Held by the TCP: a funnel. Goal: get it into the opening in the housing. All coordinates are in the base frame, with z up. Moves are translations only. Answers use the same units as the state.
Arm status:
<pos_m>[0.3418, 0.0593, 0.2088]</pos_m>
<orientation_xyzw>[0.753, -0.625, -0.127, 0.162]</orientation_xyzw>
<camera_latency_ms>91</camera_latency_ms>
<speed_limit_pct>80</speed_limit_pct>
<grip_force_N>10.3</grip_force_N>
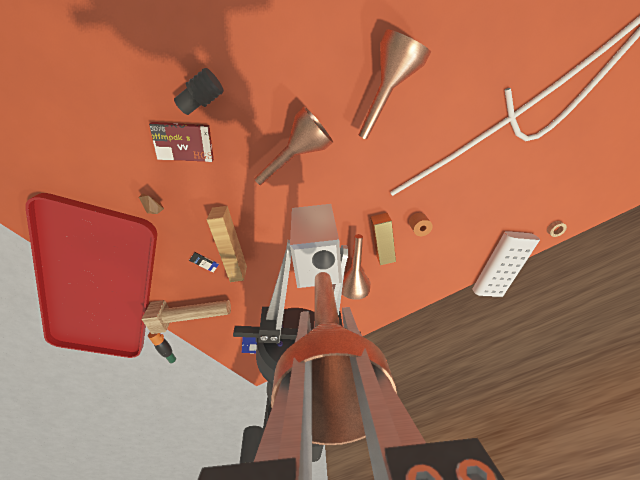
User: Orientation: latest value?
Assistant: [0.753, -0.625, -0.127, 0.162]
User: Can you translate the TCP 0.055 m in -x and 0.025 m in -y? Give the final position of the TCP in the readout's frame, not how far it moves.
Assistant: [0.2868, 0.0343, 0.2088]
